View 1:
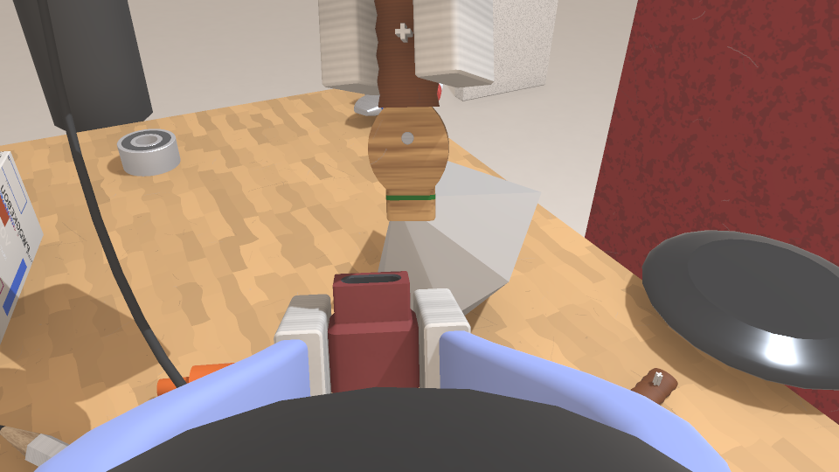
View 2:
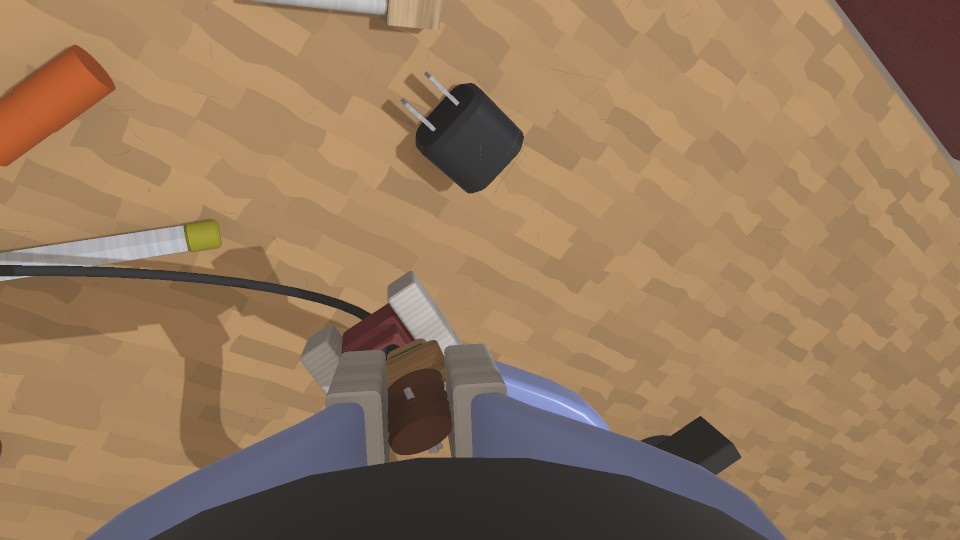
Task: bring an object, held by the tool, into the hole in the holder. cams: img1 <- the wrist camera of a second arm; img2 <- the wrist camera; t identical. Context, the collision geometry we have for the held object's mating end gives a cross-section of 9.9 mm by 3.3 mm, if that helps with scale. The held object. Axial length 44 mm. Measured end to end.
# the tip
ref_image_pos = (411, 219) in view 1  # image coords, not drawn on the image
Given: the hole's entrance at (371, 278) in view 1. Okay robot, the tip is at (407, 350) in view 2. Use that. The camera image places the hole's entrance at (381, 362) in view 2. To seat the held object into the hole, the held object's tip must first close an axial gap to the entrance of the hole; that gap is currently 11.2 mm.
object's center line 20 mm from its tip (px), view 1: (408, 119)
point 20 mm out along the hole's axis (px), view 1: (367, 179)
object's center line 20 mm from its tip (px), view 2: (412, 382)
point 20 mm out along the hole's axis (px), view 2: (384, 395)
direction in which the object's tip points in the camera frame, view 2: [-0.16, -0.21, 0.96]
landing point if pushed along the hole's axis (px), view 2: (404, 334)
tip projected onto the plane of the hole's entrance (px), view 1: (412, 272)

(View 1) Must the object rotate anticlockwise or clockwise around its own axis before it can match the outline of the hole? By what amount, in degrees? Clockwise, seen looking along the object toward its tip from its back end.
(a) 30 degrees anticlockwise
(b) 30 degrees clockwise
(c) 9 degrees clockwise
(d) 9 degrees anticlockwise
d

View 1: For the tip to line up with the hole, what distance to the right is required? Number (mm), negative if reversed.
-8.4

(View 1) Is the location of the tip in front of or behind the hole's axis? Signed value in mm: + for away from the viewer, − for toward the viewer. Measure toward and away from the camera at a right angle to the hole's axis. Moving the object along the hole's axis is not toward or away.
2.9

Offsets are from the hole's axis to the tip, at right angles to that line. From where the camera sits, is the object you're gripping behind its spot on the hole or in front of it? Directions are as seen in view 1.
Behind

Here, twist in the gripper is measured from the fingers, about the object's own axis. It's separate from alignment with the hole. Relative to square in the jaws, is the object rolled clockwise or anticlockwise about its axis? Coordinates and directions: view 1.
anticlockwise

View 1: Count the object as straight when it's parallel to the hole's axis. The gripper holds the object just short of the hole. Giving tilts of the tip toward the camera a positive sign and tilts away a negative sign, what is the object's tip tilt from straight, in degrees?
+2°

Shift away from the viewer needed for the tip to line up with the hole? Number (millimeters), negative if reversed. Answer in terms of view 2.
6.1

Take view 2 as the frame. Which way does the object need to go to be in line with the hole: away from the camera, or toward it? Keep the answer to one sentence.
It needs to go away from the camera.
